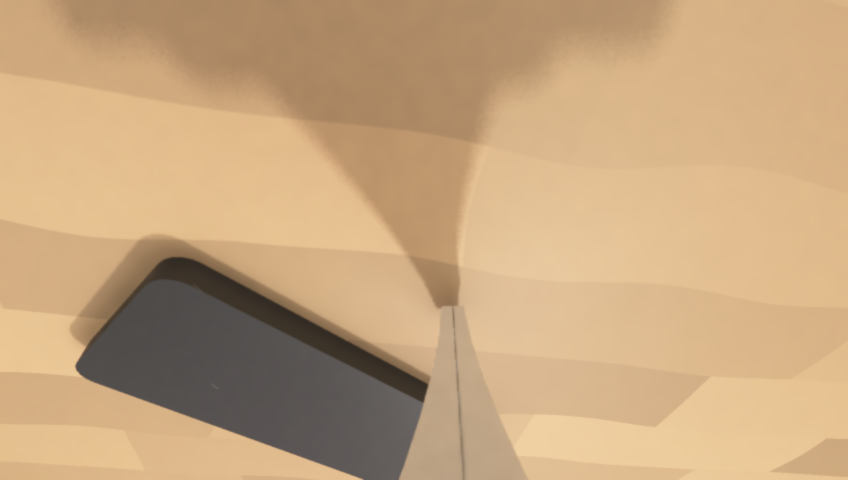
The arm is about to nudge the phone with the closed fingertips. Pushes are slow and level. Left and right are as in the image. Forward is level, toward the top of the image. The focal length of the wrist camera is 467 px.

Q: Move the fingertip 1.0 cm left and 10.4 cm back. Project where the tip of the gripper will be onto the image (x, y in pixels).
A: [421, 454]

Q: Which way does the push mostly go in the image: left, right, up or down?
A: down

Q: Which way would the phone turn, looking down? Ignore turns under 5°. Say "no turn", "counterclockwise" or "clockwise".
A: clockwise

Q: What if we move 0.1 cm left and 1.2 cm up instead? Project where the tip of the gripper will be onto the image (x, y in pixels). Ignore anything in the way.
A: [449, 347]

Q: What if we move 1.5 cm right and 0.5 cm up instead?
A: [500, 328]

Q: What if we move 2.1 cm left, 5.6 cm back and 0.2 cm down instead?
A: [393, 399]

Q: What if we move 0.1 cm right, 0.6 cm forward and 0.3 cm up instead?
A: [457, 311]
